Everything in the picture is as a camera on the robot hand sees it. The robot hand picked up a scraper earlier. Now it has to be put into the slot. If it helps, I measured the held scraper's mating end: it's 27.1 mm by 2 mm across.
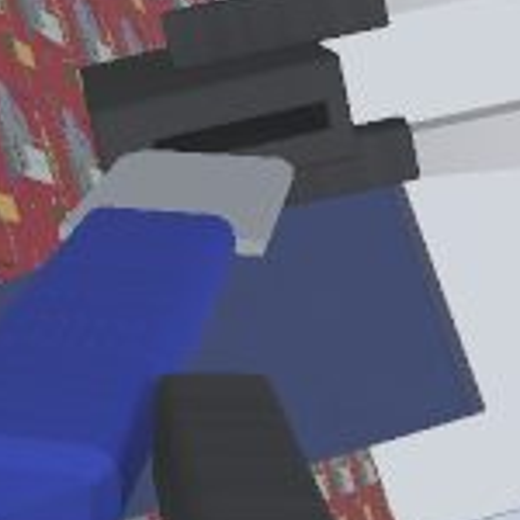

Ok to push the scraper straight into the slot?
No. Swing the scraper's back end 13° right and 2° toward the top of the picture, pivoting on its leading end. Twist it 14° counterclockwise, as seen from its back end. Move the scraper 6.3 mm right and 1.7 mm toward the top of the picture. Then guide it straight in.
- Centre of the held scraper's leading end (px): (212, 157)
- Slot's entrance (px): (242, 134)
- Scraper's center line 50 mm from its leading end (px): (164, 233)
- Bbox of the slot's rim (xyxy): [153, 101, 331, 167]
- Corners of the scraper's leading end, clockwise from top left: (146, 149), (280, 158), (280, 164), (146, 155)
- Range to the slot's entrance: 28.1 cm
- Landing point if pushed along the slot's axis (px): (205, 144)
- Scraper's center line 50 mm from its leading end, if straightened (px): (252, 221)
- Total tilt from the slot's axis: 14°
